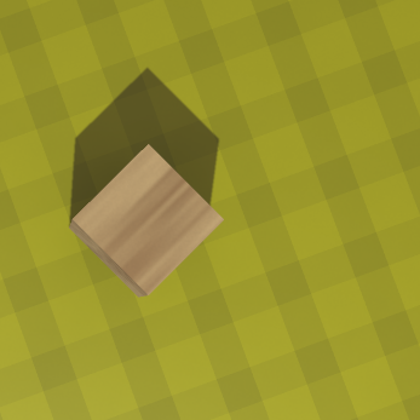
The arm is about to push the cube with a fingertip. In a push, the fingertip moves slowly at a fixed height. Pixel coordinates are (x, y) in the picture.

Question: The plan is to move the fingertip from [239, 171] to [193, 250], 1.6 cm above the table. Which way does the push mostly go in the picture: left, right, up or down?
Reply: down

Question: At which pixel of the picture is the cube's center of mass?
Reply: [143, 223]

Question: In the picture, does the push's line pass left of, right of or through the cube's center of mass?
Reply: Right of it

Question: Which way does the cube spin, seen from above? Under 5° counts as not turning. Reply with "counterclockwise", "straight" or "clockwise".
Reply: clockwise
